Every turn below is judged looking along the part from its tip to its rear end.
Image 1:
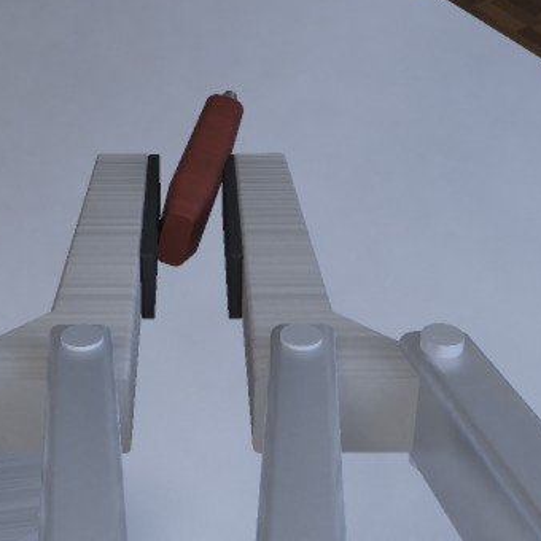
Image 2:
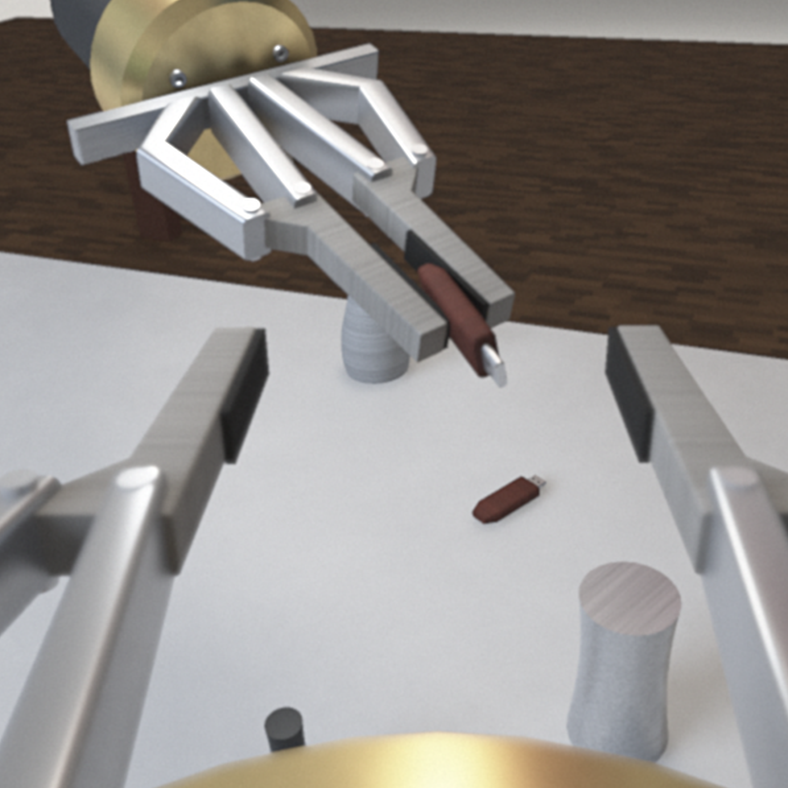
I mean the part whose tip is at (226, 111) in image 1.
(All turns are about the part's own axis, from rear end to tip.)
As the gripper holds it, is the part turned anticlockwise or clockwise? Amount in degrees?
13 degrees anticlockwise
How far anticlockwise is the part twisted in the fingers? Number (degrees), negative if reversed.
13
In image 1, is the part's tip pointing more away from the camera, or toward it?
away
